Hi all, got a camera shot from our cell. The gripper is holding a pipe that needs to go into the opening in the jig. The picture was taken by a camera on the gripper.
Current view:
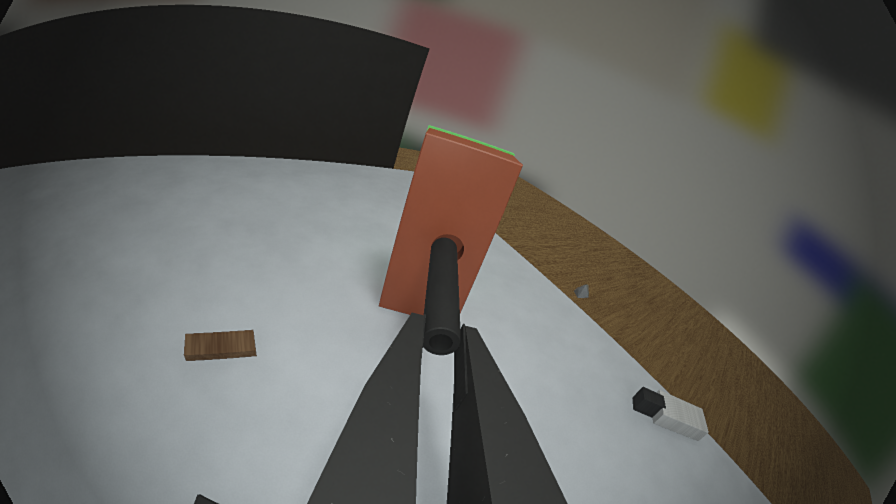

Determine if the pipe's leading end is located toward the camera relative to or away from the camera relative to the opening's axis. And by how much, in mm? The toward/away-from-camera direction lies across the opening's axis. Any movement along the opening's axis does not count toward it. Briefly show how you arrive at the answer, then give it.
Tip at (444, 249), opening at (447, 249)
Gap along the axis ≈ 0.7 mm
Pushed straight in, it lands at (444, 248)
Its miss has a component of 0.4 px toward the camera
Scale that way ≈ 1.42 px/mm
Offset = 0.4 / 1.42 = 0.3 mm
=> 0.3 mm toward

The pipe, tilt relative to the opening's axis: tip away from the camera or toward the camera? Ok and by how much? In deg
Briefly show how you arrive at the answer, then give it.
Tip at (444, 249)
50 mm back along its center line: (442, 297)
If it were straight, that would be at (442, 297)
The difference has a component of 0.0 px toward the camera
At about 1.65 px/mm, that's 0.0 / 1.65 = 0.0 mm
Its back end leans asin(0.0 / 50) = 0° that way
=> 0 degrees
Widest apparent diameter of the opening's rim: 33 px
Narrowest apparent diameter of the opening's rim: 29 px
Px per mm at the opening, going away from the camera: 1.4
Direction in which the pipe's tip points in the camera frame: [0.00, -0.47, 0.88]
